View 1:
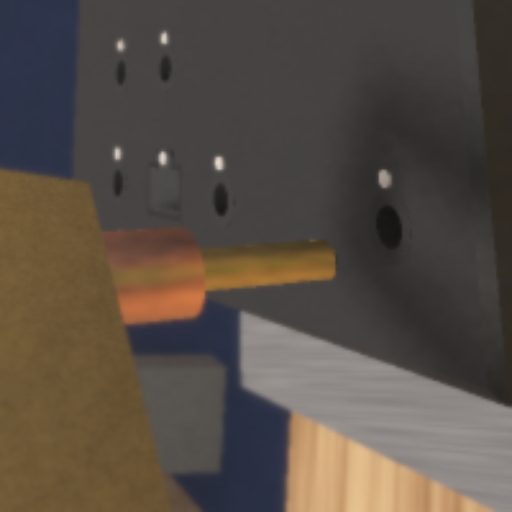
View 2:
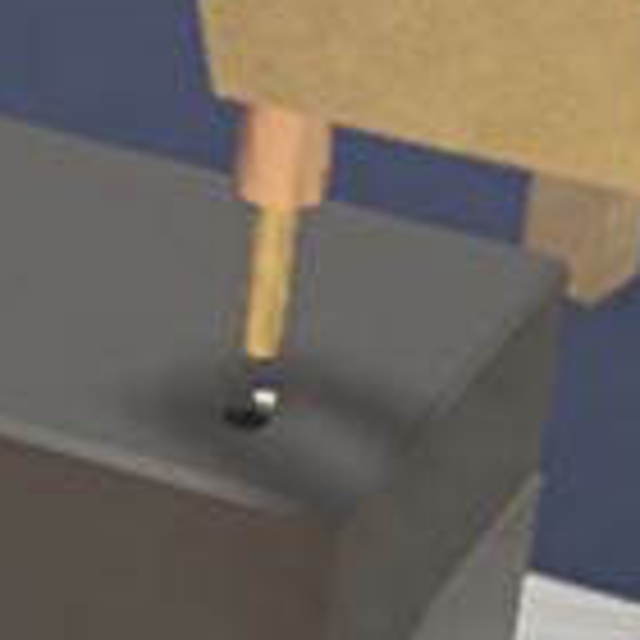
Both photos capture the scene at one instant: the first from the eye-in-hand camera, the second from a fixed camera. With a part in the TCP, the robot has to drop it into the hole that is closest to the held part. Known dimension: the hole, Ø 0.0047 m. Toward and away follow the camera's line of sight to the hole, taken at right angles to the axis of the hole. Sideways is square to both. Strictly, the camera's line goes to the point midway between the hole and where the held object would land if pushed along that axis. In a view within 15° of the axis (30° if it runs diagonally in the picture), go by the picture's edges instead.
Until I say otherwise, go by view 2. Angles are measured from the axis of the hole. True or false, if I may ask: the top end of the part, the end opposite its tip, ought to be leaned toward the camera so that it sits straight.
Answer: False
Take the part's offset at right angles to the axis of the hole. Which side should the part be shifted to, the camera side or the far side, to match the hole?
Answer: The far side, 4 mm.
